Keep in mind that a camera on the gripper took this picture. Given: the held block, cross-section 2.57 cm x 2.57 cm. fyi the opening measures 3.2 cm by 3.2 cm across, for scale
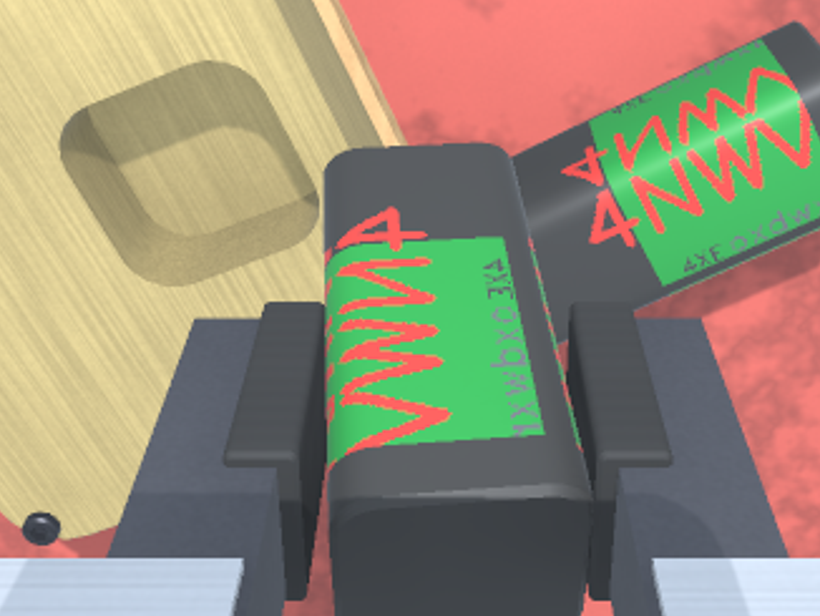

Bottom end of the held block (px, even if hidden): [418, 217]
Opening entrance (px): [191, 179]
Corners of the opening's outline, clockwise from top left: [37, 126], [239, 43], [338, 229], [148, 301]
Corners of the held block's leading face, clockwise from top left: [327, 150], [508, 142], [501, 277], [335, 287]
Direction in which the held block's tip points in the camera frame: [-0.10, -0.58, 0.81]
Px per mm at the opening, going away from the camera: 6.0
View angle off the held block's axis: 38.8°
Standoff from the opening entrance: 10.0 mm
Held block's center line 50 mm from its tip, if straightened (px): [415, 460]
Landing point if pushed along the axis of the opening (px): [419, 184]
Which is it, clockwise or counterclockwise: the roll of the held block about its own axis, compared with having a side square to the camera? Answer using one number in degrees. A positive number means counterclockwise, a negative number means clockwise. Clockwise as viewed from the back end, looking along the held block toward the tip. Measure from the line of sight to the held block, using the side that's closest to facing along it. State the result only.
-5.1
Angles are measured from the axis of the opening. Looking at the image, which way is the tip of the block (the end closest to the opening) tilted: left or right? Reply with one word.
left
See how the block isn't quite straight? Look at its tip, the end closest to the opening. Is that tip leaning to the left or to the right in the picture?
Left
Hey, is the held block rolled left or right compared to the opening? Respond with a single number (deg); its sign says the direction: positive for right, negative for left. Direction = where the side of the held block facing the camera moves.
22.6
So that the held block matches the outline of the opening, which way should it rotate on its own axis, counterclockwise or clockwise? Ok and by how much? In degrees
Counterclockwise, 22.6°
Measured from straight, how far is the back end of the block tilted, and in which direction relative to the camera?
8.3°, away from the camera
